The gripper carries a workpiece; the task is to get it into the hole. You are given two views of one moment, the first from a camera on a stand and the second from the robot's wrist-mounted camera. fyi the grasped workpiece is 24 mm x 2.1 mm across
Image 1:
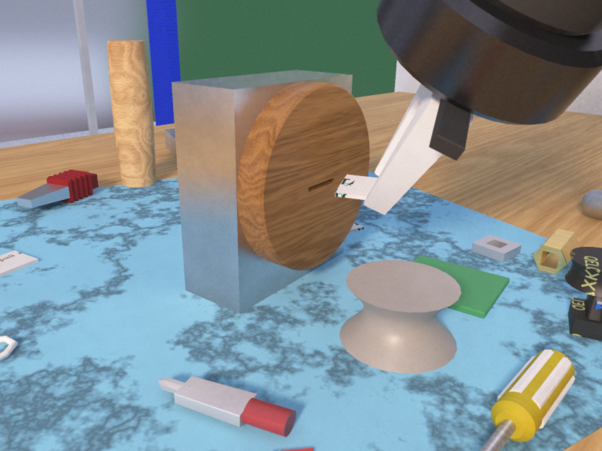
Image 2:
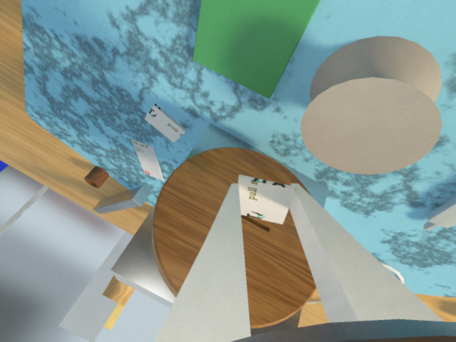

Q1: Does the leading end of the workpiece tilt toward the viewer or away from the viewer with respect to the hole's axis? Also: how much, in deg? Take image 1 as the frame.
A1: 17° toward
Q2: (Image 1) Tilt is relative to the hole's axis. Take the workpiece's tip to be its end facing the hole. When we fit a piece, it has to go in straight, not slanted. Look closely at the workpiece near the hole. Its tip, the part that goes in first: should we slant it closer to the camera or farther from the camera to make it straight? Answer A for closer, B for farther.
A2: B
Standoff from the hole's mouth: 12.6 mm
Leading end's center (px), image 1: (340, 185)
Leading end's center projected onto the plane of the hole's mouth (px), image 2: (250, 224)
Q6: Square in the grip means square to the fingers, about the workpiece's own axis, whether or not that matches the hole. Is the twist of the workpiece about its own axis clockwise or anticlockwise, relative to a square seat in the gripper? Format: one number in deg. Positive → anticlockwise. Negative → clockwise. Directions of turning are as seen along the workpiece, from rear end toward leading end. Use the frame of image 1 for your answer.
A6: -15
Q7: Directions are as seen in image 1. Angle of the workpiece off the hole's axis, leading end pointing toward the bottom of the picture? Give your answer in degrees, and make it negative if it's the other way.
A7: 6
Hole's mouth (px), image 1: (321, 184)
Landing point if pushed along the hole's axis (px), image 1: (320, 180)
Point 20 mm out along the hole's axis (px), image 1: (353, 191)
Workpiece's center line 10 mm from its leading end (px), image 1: (359, 187)
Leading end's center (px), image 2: (259, 217)
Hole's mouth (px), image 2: (250, 220)
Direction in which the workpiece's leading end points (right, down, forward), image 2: [0.00, 0.60, 0.80]
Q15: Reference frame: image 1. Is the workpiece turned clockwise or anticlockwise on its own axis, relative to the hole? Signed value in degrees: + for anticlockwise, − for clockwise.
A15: 8
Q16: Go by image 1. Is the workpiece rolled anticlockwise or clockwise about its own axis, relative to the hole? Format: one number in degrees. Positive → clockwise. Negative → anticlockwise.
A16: -8
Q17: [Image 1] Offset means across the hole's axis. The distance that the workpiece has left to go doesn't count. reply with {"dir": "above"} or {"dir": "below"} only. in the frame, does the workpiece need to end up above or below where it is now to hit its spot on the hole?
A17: {"dir": "below"}
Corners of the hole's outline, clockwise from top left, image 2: (232, 207), (270, 228), (268, 232), (230, 211)
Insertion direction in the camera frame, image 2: [-0.28, 0.48, 0.83]
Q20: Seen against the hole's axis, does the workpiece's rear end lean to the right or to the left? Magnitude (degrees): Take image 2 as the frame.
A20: 16° left
